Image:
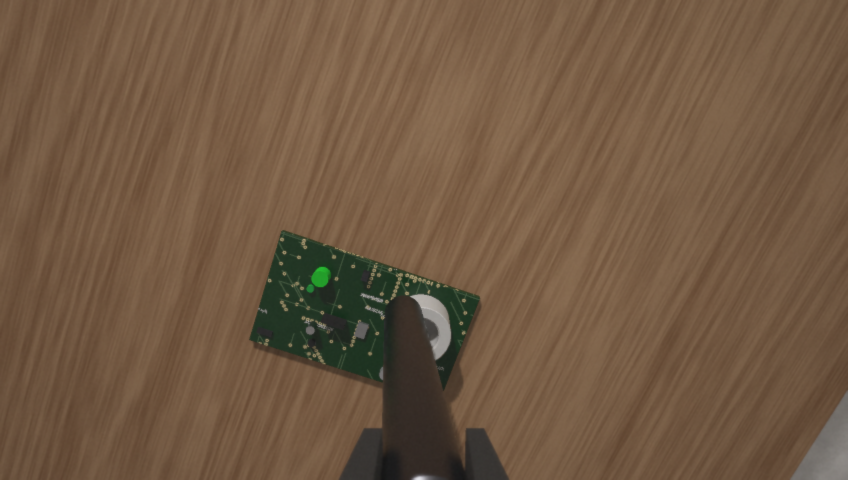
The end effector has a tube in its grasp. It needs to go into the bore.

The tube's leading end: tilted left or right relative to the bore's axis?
Left
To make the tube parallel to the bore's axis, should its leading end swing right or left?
Right
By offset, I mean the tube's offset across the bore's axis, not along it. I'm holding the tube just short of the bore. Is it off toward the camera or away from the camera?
It's off toward the camera.
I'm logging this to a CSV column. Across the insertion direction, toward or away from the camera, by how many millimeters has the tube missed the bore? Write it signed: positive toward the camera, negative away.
12.4
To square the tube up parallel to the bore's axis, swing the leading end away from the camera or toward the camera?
Toward
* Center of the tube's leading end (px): (403, 313)
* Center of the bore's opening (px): (420, 336)
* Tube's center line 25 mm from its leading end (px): (405, 332)
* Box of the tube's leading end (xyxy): [384, 295, 422, 332]
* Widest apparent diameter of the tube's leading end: 38 px
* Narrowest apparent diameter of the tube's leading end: 36 px
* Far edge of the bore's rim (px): (419, 353)
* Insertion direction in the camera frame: [0.00, -0.21, 0.98]
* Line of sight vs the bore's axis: 22.9°
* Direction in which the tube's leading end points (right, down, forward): [-0.07, -0.12, 0.99]
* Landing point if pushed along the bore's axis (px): (403, 307)
